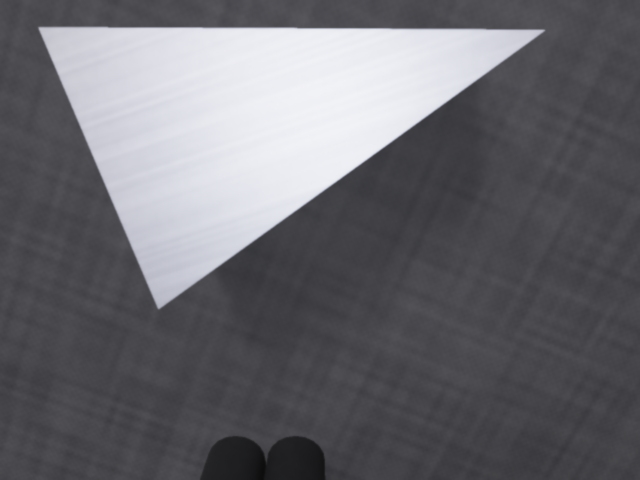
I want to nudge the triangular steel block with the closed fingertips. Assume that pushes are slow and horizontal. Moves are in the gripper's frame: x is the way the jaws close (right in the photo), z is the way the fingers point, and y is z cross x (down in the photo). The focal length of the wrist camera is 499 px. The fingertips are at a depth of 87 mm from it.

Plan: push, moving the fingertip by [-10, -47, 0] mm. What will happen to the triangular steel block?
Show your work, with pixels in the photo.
The push goes from [267, 465] to [194, 195].
In the photo, it goes mostly up.
The center of mass is at [257, 128].
The push's line passes left of the center of mass.
Pushing up, left of the center of mass, turns it clockwise.
Answer: It slides, and turns clockwise by about 30° (seen from above).
